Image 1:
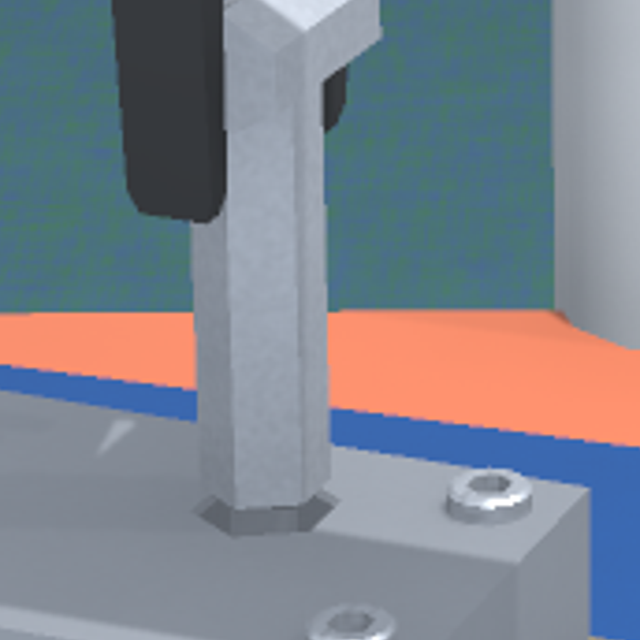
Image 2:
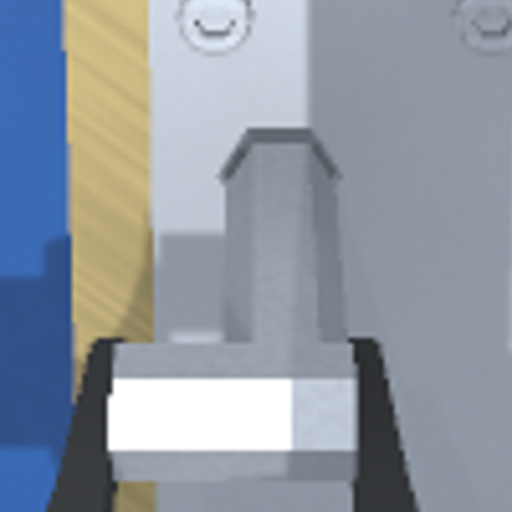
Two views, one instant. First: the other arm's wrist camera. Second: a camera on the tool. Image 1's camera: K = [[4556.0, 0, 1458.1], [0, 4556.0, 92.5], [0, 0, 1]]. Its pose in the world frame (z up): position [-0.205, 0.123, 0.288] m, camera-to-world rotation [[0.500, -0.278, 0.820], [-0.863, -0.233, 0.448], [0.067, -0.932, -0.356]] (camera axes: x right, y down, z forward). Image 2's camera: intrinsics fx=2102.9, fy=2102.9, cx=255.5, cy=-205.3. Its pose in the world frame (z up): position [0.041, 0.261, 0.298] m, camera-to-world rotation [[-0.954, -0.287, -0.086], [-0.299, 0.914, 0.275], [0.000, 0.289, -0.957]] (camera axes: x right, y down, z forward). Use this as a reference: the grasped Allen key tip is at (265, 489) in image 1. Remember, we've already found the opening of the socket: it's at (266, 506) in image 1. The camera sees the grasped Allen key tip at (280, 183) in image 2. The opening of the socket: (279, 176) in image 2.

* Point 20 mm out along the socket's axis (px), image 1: (259, 252)
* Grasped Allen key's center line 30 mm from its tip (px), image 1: (254, 104)
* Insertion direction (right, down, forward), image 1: [-0.07, 0.93, 0.36]
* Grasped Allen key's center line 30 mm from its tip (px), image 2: (285, 381)
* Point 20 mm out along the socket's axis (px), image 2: (282, 298)
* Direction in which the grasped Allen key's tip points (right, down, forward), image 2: [0.00, -0.29, 0.96]
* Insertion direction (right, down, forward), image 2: [0.00, -0.29, 0.96]
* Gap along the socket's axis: 1 mm
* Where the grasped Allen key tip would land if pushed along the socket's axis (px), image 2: (280, 176)
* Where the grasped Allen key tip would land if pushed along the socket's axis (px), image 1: (266, 506)
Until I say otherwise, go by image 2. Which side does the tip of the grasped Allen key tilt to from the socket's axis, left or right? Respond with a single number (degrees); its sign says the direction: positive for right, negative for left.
0.0
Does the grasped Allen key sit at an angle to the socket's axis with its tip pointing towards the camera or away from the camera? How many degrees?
0.0 deg
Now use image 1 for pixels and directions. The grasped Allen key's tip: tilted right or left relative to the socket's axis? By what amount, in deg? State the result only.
0.0 deg
